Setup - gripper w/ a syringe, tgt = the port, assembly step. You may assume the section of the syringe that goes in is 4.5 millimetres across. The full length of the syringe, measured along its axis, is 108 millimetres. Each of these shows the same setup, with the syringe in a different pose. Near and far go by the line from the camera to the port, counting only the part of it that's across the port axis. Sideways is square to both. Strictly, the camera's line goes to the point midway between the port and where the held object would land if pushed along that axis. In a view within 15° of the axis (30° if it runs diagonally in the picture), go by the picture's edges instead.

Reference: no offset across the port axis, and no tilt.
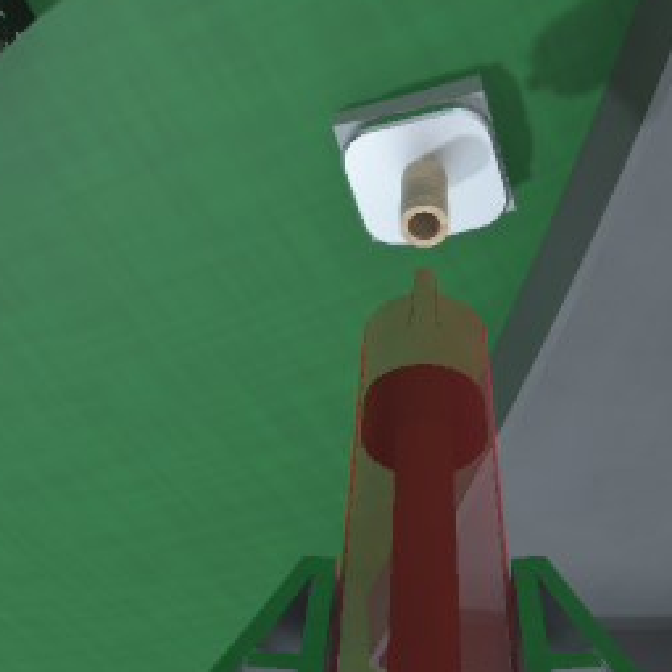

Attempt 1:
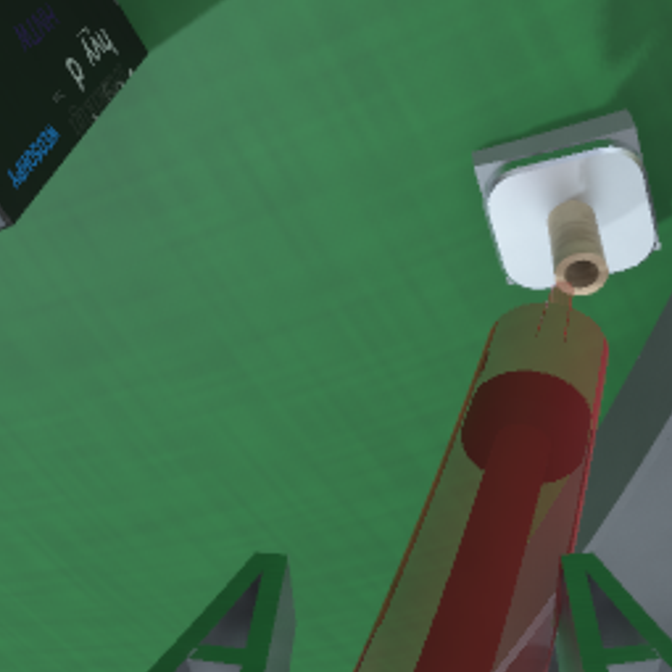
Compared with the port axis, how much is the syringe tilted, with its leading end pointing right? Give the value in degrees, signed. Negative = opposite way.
12
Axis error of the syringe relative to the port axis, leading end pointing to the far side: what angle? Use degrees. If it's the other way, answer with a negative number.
4

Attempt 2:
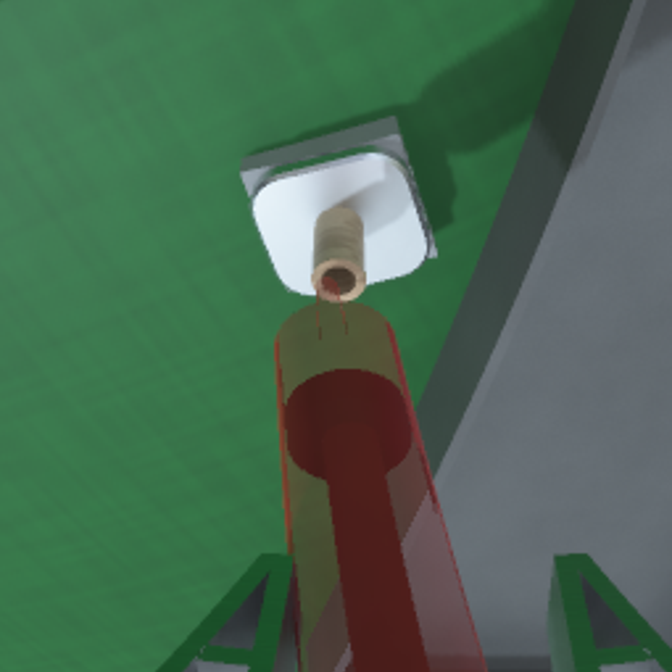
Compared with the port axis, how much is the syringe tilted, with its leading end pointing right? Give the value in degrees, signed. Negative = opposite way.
-5
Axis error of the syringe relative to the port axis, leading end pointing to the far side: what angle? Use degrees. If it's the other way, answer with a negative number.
1
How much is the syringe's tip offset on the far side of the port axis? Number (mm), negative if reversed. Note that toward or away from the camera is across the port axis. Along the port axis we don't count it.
-1

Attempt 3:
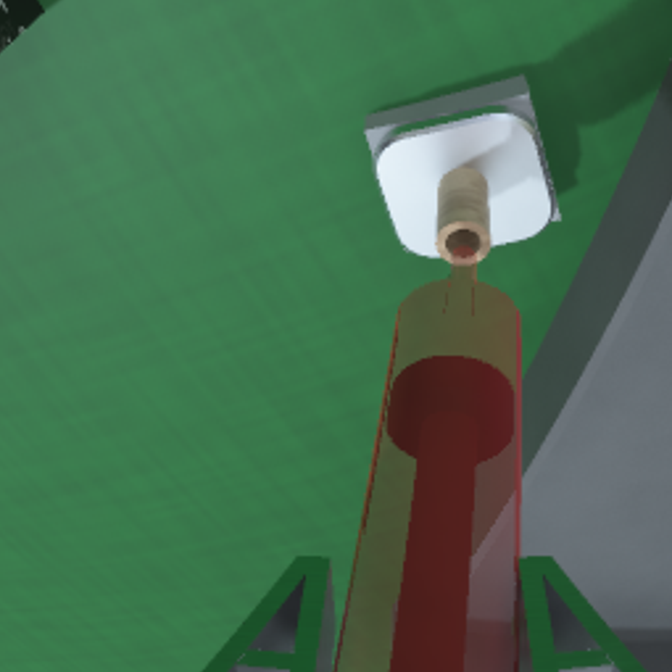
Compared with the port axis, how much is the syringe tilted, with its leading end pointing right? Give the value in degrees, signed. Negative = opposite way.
3
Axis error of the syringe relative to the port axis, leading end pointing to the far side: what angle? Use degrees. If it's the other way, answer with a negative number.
-2
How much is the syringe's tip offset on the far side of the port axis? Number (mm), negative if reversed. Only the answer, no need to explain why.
0

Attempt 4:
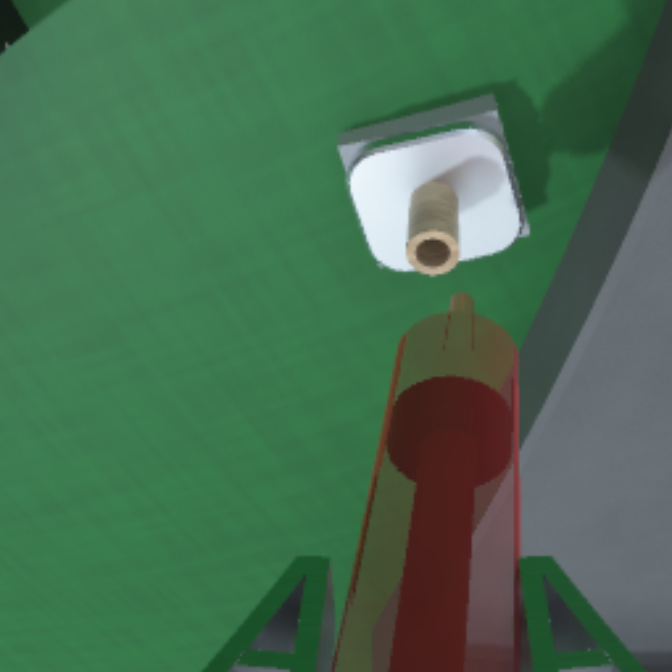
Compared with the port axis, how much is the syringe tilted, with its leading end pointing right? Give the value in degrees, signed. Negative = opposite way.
3
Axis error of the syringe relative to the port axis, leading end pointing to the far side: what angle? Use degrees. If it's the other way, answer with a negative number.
4
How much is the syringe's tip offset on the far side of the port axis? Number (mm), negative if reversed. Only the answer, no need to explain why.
7

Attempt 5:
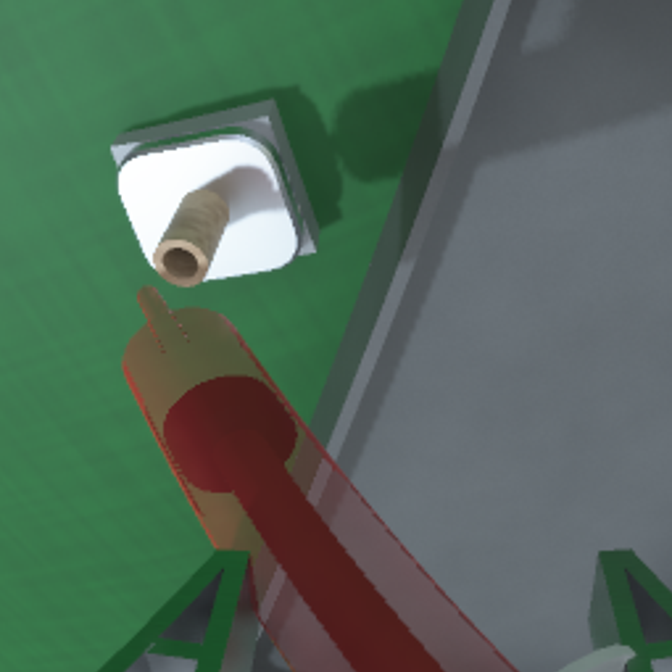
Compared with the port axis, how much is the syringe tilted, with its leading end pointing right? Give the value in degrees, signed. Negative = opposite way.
-30
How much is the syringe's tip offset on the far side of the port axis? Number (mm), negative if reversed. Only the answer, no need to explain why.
7

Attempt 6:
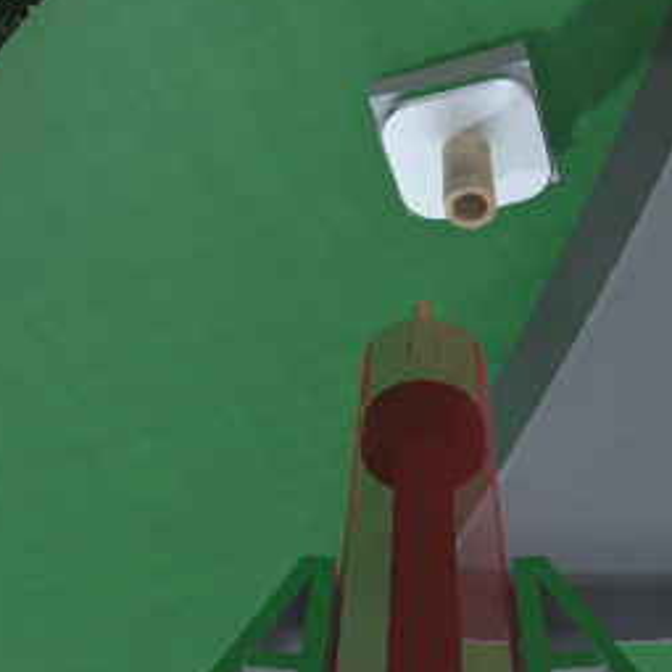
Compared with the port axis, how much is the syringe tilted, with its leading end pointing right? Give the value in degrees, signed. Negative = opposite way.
-1
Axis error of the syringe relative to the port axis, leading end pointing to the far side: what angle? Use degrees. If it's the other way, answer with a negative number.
11
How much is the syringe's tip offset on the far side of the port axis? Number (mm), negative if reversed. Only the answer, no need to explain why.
13

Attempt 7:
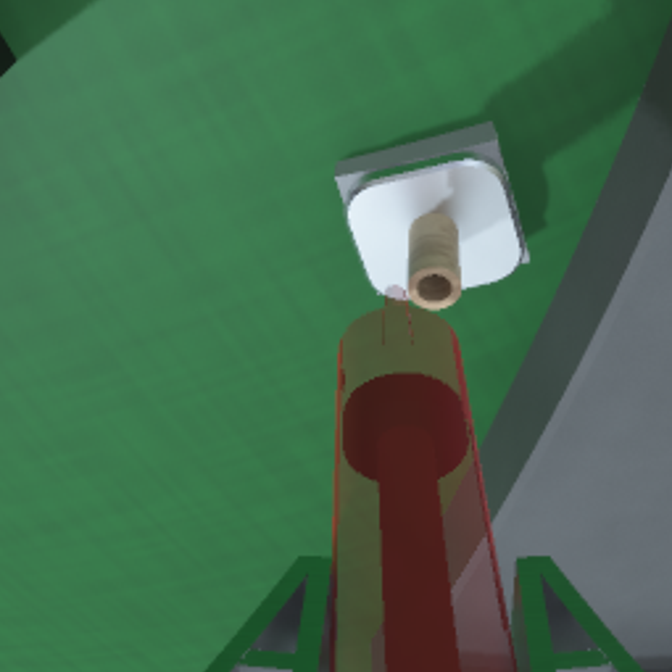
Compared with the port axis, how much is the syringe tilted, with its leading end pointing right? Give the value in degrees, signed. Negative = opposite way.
-3
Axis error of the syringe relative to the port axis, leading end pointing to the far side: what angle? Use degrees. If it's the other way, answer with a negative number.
3
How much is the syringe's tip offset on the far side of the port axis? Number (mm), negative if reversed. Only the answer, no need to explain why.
0
